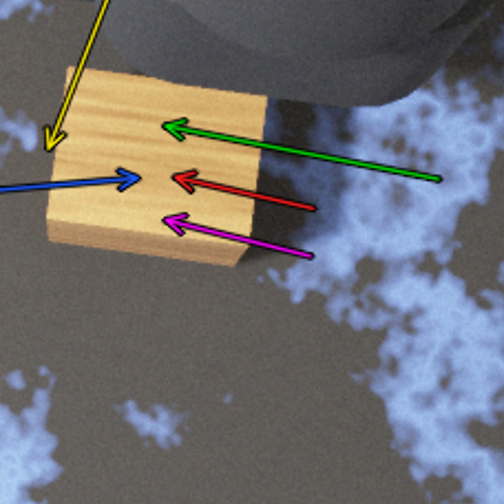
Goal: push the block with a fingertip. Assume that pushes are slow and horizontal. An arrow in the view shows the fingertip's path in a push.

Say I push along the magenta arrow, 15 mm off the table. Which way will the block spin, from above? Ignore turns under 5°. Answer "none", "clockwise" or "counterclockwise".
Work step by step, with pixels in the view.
The push goes from (311, 256) to (166, 220).
In the view, it goes mostly left.
The center of mass is at (153, 169).
The push's line passes below the center of mass.
Pushing left, below the center of mass, turns it clockwise.
Answer: clockwise
